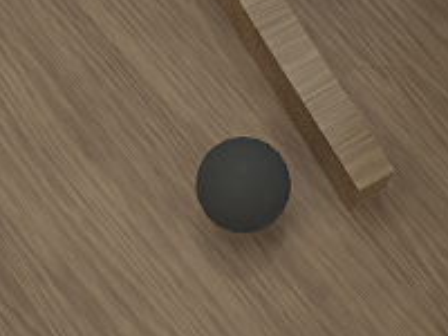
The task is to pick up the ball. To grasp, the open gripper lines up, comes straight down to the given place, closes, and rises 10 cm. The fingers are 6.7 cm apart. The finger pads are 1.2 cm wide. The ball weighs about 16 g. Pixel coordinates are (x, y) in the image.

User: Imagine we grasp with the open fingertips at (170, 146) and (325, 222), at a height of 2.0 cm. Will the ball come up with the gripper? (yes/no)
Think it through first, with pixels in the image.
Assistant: Way in: clear.
The fingers overlap it by 1.7 cm from their tips.
Width at the pads: 3.5 cm
Once gripped, the pads press on it about 10° from head-on.
Weight: about 16 g
Center of mass: (243, 185), 0.1 cm horizontally from the middle of where it's gripped
The pads can hold that.
Answer: yes
